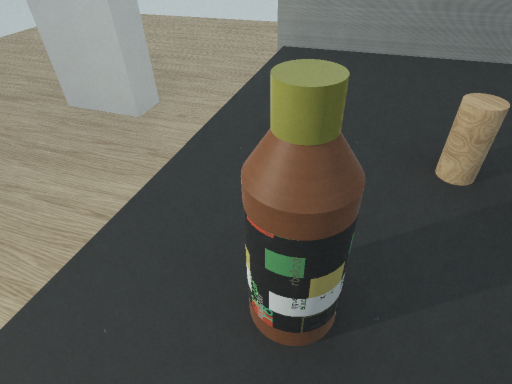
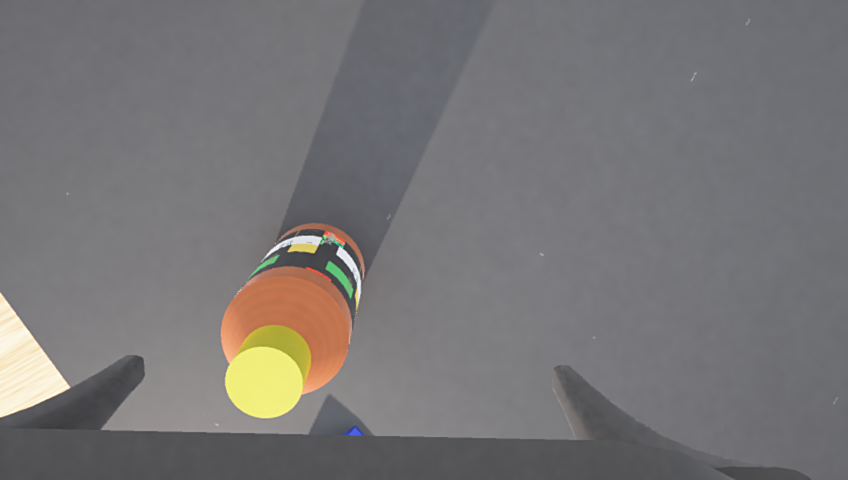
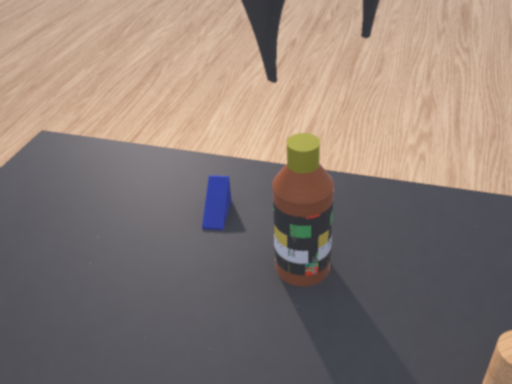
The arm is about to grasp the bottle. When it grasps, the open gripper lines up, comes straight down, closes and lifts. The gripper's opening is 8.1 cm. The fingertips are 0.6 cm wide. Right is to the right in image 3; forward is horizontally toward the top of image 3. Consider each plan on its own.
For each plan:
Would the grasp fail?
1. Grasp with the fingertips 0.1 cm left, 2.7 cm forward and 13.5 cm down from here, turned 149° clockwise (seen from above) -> Yes.
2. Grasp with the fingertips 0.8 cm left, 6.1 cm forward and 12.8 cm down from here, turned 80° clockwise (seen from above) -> No.
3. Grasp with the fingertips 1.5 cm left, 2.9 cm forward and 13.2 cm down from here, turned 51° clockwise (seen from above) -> Yes.
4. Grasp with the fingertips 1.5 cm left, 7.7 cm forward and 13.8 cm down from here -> Yes.
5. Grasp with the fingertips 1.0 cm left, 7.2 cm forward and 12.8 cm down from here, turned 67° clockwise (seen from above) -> No.
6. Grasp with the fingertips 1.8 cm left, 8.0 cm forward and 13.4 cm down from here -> Yes.
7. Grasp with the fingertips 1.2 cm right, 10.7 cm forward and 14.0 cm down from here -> Yes.
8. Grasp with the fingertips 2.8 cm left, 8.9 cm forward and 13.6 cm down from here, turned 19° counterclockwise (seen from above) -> Yes.
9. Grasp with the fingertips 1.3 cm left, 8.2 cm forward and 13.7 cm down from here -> Yes.
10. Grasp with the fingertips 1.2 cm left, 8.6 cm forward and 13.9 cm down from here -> Yes.
